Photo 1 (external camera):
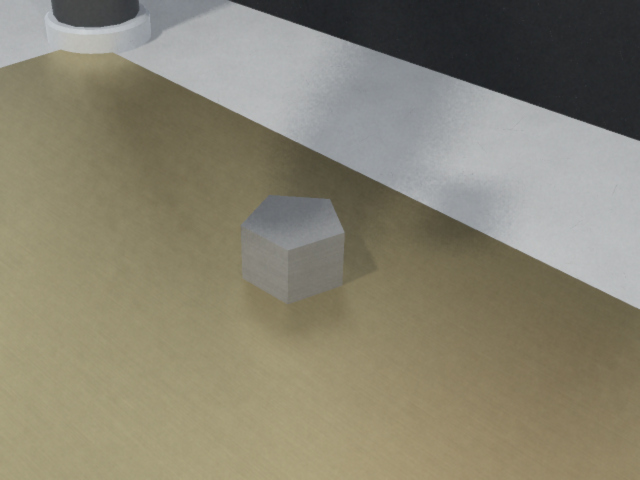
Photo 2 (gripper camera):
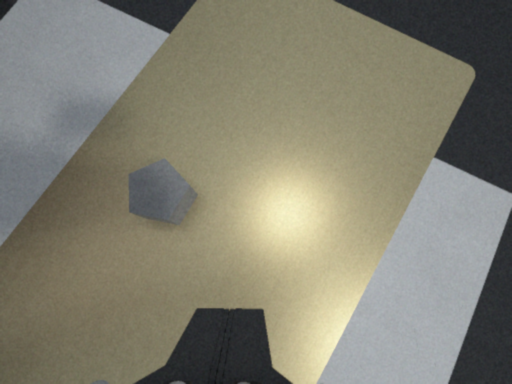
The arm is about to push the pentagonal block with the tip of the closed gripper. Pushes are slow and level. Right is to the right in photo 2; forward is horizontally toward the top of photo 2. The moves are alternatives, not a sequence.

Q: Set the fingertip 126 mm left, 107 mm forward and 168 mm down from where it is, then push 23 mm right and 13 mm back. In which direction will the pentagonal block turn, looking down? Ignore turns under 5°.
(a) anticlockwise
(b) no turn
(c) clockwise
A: b

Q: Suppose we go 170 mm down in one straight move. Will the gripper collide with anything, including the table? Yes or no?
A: No

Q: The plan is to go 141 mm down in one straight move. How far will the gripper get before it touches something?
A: All the way
